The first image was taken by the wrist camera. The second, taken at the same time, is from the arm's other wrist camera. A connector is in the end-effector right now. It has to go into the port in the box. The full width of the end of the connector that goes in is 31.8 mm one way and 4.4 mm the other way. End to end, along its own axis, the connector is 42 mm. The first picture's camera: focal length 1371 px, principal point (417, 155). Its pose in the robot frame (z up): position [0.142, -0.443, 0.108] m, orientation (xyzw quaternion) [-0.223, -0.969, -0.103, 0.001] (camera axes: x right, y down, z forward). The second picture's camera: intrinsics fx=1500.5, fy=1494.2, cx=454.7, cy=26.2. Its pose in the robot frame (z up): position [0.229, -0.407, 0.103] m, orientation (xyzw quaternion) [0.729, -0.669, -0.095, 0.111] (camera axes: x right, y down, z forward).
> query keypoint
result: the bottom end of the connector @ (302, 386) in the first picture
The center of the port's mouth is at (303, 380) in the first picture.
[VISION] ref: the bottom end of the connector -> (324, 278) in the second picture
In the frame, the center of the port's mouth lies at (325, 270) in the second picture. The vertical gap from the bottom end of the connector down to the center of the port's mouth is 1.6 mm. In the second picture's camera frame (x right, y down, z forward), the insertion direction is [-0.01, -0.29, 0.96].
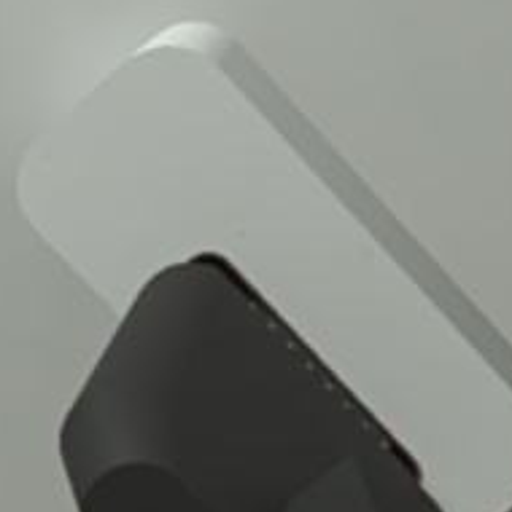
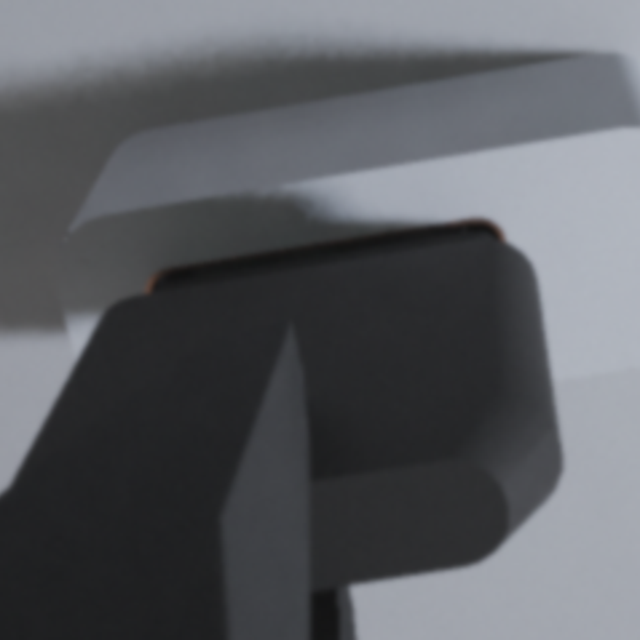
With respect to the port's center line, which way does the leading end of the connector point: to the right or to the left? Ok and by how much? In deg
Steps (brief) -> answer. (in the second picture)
Leading end at (324, 278)
10 mm back along its center line: (314, 326)
If it were straight, that would be at (315, 332)
The difference has a component of 2.1 px to the left
At about 12.12 px/mm, that's 2.1 / 12.12 = 0.2 mm
Its back end leans asin(0.2 / 10) = 1° that way, so its leading end points to the right
Answer: Right, 1°
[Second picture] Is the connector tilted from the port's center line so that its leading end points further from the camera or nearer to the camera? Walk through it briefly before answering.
If it were straight, the connector would be seen about 27° from end-on
It's seen about 24° from end-on
Its back end leans 27 - 24 = 3° nearer to the camera, so its leading end points further from the camera
Answer: Further
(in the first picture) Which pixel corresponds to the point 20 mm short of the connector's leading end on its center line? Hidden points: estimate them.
(282, 481)
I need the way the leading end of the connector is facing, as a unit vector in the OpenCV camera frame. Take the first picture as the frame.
[0.00, -0.23, 0.97]
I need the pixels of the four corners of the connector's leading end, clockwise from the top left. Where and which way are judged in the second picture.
(147, 284), (492, 227), (501, 272), (158, 328)
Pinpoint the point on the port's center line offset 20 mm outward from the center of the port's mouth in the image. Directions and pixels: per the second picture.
(307, 385)
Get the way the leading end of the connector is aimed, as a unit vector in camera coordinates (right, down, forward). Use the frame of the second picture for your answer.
[0.00, -0.23, 0.97]
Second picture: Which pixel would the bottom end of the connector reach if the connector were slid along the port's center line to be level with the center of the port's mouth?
(325, 270)
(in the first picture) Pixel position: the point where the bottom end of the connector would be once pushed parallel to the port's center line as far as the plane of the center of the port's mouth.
(302, 380)
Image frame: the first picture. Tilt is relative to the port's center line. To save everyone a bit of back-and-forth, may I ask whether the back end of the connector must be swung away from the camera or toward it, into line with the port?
Toward
